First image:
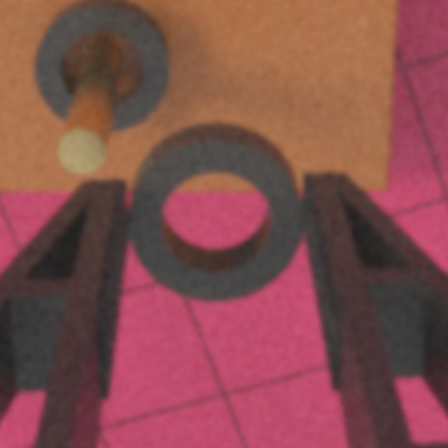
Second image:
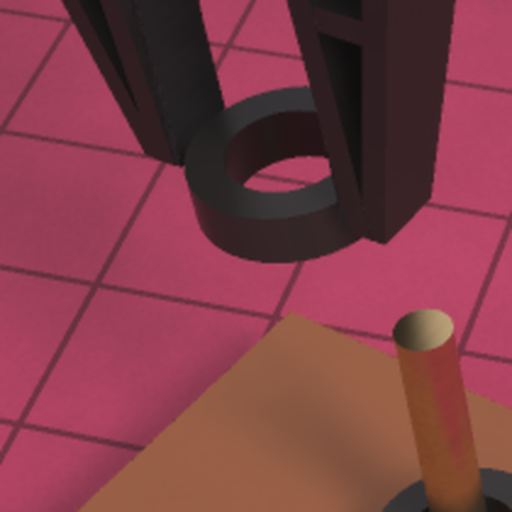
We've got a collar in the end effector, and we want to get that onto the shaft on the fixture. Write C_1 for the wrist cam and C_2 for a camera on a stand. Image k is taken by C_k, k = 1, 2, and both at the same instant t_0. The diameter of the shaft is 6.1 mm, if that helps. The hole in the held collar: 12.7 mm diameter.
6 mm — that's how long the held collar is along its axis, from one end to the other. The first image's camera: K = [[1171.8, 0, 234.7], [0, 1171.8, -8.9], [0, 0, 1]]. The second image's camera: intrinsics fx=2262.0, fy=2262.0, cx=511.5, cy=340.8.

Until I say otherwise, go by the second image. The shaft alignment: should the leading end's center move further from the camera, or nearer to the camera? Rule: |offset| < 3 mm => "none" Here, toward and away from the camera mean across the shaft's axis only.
nearer

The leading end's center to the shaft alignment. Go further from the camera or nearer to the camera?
nearer

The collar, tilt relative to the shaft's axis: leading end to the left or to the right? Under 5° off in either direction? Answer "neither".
neither

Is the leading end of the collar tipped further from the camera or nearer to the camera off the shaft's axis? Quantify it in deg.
0°

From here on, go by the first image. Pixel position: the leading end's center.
(215, 200)

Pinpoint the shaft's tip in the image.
(82, 152)

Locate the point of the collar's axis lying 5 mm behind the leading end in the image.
(215, 219)

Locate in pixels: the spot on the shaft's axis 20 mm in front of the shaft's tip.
(64, 223)

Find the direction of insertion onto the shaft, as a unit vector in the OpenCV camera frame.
[-0.03, -0.27, 0.96]

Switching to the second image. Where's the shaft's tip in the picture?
(422, 329)

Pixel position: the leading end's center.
(297, 196)

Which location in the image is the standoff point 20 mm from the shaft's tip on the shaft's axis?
(392, 174)

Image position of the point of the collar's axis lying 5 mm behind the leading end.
(288, 158)

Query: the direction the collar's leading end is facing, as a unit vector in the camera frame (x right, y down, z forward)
[0.11, 0.72, 0.69]

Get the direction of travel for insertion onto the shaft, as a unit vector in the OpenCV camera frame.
[0.11, 0.72, 0.69]

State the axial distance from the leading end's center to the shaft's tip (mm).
8.3 mm

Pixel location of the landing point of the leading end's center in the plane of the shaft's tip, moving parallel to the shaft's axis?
(312, 258)

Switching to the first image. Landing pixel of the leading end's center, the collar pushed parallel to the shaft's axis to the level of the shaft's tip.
(214, 172)

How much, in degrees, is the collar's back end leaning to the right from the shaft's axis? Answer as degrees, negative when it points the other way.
0

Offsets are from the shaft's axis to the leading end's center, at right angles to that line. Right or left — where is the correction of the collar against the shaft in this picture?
Left

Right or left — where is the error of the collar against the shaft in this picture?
Right
